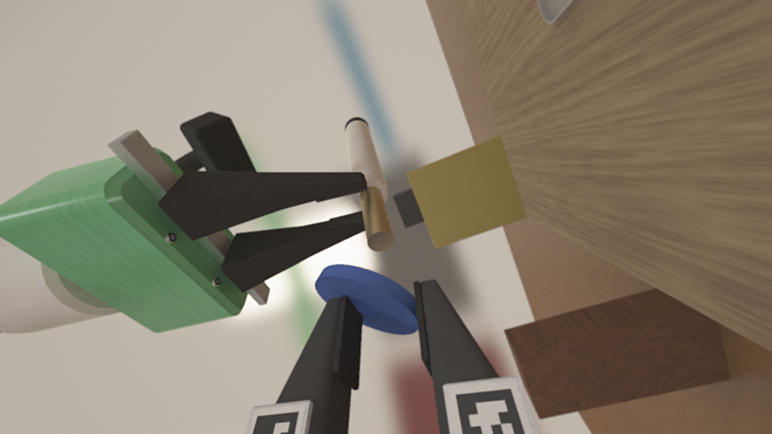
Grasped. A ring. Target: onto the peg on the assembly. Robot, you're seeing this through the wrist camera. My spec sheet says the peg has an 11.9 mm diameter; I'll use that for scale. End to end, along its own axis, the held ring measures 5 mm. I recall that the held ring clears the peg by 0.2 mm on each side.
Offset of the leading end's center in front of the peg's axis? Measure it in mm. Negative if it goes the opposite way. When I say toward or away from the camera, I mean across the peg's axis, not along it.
-3.7
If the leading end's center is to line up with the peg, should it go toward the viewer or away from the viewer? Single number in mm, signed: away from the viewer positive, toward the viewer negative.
-3.7
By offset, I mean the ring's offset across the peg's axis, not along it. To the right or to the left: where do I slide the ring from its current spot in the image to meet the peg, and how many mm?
To the right, 7.9 mm
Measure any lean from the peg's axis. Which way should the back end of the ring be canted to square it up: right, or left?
It should be canted right.
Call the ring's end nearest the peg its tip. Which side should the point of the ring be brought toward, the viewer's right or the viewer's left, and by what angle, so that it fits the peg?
The viewer's left, 30.5°
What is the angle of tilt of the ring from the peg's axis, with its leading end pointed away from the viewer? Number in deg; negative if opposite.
-9.0
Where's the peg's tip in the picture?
[380, 241]
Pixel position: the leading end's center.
[370, 295]
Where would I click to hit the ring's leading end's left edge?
[323, 279]
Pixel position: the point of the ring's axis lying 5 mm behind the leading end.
[364, 307]
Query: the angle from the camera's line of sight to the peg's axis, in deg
44.6
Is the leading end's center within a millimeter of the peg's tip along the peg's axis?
no
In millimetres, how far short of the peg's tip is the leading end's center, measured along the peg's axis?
23.3 mm
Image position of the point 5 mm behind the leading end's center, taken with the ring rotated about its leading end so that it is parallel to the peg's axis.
[371, 307]
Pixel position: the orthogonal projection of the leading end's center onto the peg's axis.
[390, 285]
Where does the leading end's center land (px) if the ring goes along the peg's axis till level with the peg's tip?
[364, 251]
